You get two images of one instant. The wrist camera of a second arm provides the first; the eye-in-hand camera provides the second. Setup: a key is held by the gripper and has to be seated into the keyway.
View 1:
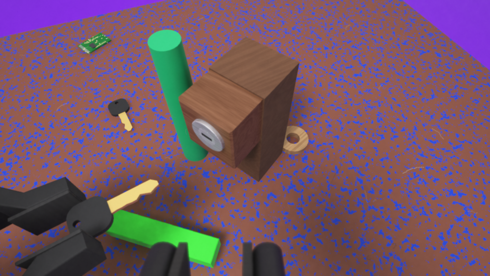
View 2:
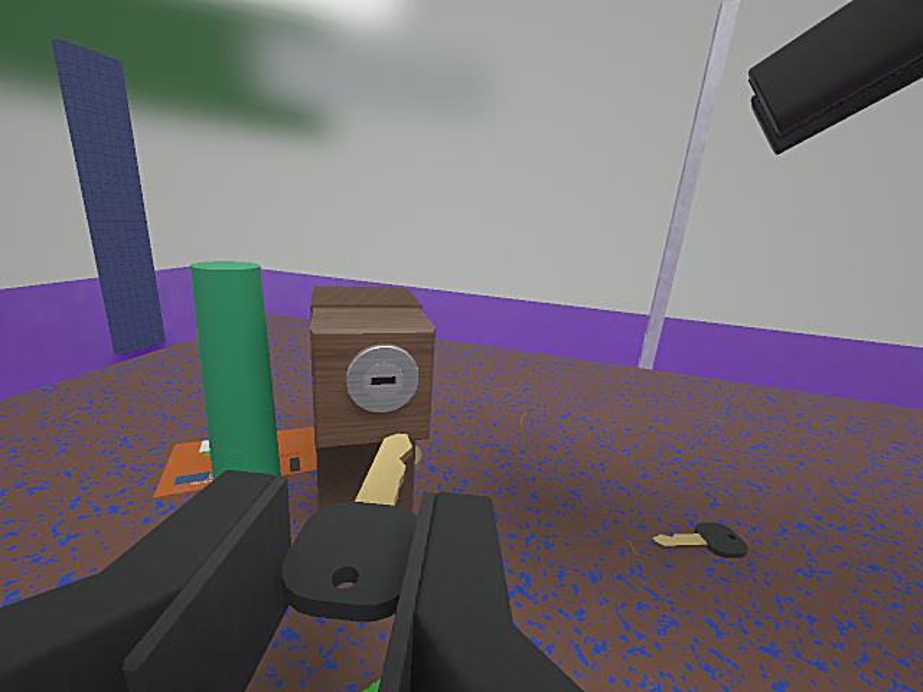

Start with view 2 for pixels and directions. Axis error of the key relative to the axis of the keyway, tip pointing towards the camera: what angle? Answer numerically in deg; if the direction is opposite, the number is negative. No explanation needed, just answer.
-7
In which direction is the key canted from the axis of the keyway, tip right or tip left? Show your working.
Tip at x=402, y=437
30 mm back along its center line: x=371, y=517
If it were straight, that would be at x=427, y=519
The difference has a component of 53.2 px left
At about 5.41 px/mm, that's 53.2 / 5.41 = 9.8 mm
Its tail end leans asin(9.8 / 30) = 19° that way, so its tip points right
Answer: right
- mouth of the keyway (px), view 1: x=206, y=137
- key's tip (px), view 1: x=158, y=183
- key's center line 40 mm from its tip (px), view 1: x=87, y=219
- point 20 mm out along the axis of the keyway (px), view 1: x=184, y=158
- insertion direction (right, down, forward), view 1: [0.61, -0.66, 0.43]
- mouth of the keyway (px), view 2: x=383, y=380
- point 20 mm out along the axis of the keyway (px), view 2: x=391, y=406
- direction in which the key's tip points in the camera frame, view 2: [0.07, -0.28, 0.96]
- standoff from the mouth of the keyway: 41.5 mm
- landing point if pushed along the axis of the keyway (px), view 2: x=383, y=375
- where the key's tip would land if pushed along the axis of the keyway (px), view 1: x=206, y=135
